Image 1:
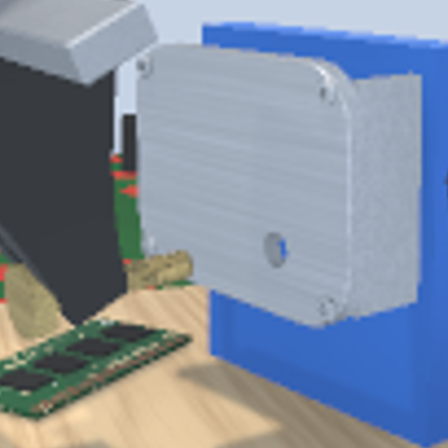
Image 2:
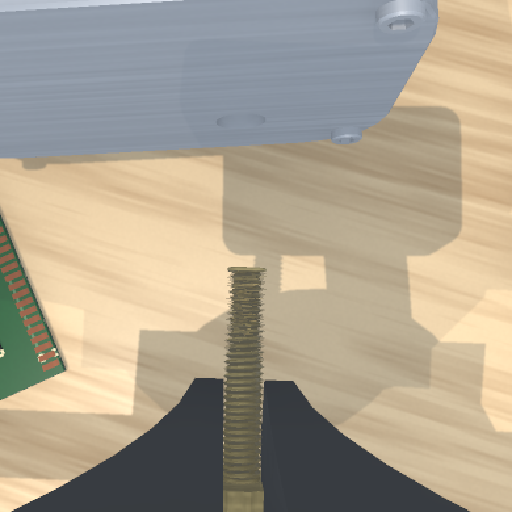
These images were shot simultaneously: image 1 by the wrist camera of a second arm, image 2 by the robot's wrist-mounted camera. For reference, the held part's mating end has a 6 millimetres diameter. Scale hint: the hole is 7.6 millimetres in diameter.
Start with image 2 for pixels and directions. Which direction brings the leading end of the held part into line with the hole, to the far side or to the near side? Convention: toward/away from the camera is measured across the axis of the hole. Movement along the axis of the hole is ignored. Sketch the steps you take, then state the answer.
Image 2: tip at (247, 267), hole at (240, 121)
Image 1: tip at (186, 263), hole at (275, 250)
Let g be the gap along the axis, d the offset away from image 2's camera, and s the offset to the right in image 2
s ≈ -0.1 mm
In image 2 it looks 21.1 mm out along the axis: 0.95 g + 0.3 d = 21.1
In image 1 it looks -1.0 mm across the axis (down is positive): 0.94 d + 0.33 s = -1.0
Solving: g = 22.5 mm, d = -1.0 mm
Answer: far side
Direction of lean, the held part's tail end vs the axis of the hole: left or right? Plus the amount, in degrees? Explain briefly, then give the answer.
Tip at (247, 267)
30 mm back along its center line: (240, 473)
If it were straight, that would be at (257, 476)
The difference has a component of 16.6 px left
At about 6.94 px/mm, that's 16.6 / 6.94 = 2.4 mm
Its tail end leans asin(2.4 / 30) = 5° that way, so its tip points right
Answer: left, 5°
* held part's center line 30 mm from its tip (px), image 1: (47, 296)
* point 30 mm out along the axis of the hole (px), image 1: (154, 275)
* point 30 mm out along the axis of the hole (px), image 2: (250, 319)
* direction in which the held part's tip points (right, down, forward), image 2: [0.03, -1.00, 0.04]
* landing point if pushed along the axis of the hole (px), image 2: (239, 119)
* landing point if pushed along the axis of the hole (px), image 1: (274, 245)
